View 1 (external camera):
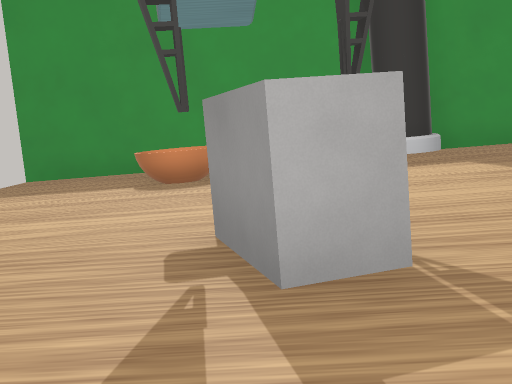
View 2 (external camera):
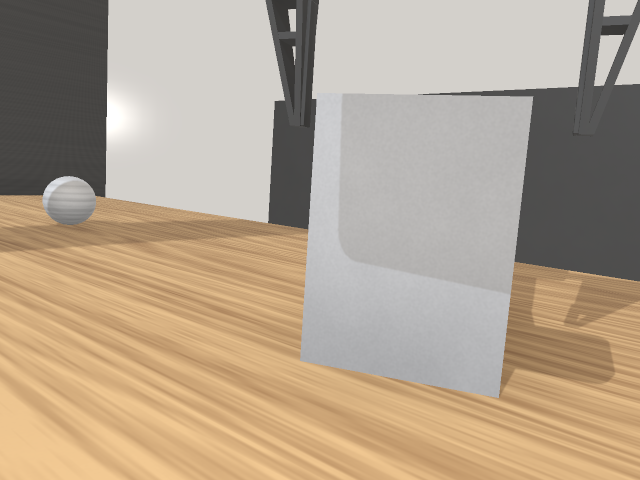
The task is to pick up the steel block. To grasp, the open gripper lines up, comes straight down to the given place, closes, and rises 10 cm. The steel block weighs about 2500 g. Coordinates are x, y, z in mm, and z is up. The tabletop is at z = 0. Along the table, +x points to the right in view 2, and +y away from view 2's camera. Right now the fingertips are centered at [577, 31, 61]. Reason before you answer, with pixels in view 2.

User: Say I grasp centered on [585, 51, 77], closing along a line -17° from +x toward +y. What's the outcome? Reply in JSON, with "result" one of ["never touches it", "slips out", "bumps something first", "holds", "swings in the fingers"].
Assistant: Open fingertips: [331, 84] and [572, 89]
Their height above the table: 77 mm
Way in: clear.
Between the pads: nothing. They close 10 mm short of it.
Answer: {"result": "never touches it"}
